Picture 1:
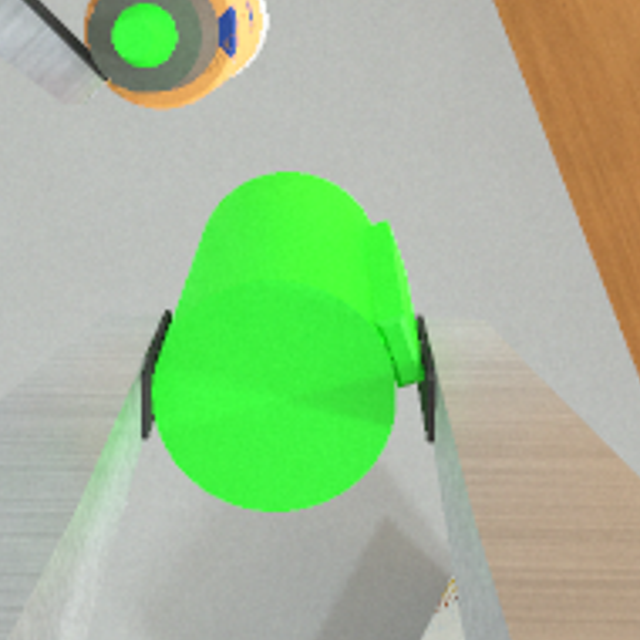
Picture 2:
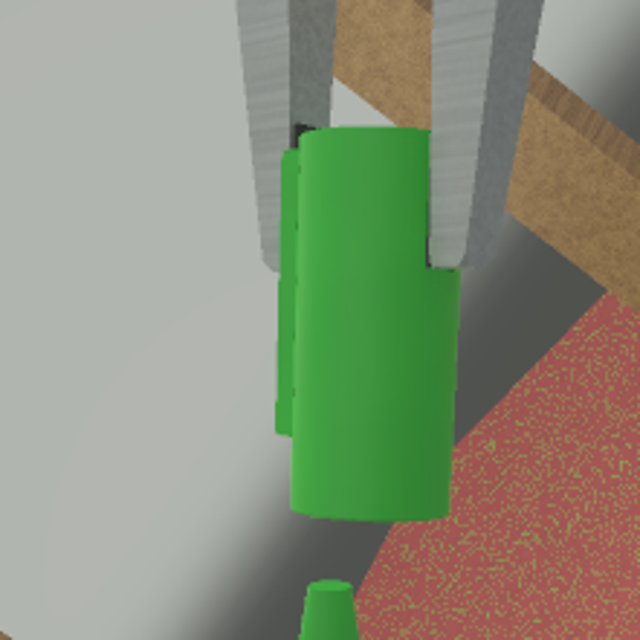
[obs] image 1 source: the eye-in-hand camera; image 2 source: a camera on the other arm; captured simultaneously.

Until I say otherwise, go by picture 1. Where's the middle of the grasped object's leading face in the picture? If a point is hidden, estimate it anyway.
[288, 259]
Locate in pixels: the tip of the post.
[132, 38]
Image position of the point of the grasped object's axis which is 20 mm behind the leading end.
[283, 309]
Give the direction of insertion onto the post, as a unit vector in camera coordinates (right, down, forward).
[0.04, -0.15, 0.99]
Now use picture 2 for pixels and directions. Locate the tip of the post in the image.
[329, 585]
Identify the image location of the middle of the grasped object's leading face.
[369, 512]
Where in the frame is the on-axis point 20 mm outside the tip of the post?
[328, 397]
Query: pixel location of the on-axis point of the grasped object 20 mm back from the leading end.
[375, 355]
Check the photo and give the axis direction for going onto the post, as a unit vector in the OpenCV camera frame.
[0.00, 0.97, 0.23]
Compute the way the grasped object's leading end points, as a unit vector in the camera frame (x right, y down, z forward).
[-0.03, 0.98, 0.17]
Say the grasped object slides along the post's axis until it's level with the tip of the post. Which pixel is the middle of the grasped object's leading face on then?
[369, 529]
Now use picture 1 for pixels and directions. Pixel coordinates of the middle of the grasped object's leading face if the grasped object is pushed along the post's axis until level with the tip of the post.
[289, 255]
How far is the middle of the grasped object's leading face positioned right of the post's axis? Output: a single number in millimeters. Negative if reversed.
+17.9
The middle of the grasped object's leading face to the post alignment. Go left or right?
Left
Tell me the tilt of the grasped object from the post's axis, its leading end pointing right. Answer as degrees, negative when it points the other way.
-1
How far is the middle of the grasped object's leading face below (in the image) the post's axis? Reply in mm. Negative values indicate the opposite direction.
+25.1
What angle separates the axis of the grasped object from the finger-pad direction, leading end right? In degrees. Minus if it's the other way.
0
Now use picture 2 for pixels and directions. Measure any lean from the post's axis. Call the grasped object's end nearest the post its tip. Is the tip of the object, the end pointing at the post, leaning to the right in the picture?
No
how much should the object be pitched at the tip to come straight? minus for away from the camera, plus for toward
-4°
